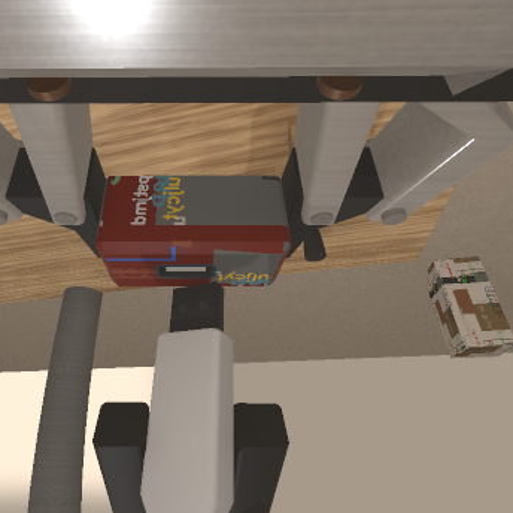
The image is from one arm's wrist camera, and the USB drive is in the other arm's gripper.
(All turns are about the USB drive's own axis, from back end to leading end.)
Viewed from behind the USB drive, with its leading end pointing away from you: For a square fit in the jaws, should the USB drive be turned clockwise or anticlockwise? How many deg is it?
clockwise, 28°
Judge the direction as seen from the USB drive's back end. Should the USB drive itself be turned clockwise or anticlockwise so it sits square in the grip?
clockwise
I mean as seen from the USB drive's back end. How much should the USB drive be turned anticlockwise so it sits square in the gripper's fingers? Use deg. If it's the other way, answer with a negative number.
-28
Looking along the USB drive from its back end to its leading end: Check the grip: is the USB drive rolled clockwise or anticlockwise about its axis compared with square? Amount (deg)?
anticlockwise, 28°
